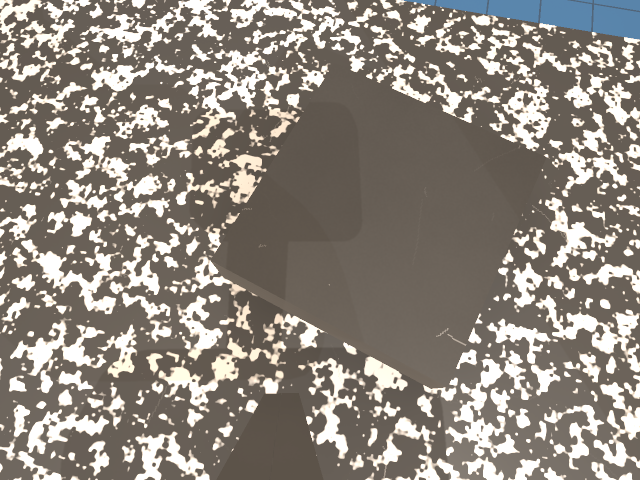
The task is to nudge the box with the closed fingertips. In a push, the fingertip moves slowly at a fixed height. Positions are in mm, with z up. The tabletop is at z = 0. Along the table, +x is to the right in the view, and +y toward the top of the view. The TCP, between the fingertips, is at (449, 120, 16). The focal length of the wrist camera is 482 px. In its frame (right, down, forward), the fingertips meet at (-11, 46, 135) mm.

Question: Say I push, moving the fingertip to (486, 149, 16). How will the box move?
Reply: It slides, and turns counterclockwise by about 20° (seen from above).

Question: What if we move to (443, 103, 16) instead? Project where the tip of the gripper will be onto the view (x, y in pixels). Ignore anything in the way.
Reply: (258, 470)

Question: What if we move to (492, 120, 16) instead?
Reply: (434, 403)
